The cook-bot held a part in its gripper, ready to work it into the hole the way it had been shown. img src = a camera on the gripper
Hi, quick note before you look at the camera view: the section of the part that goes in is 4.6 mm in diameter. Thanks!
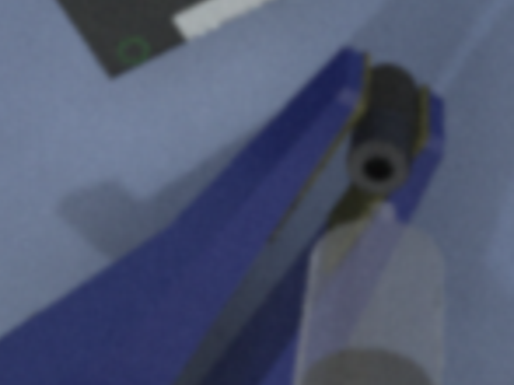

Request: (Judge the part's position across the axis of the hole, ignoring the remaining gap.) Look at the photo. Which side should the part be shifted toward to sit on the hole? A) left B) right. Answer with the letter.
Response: A
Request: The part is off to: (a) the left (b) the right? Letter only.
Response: b
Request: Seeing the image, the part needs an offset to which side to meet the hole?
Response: The left
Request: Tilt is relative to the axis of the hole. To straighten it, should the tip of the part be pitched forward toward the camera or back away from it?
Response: The tip should be pitched back away from the camera.
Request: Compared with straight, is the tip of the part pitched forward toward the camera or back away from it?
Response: The tip is pitched forward toward the camera.
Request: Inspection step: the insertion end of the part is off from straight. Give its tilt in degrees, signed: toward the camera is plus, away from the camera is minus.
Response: 4°
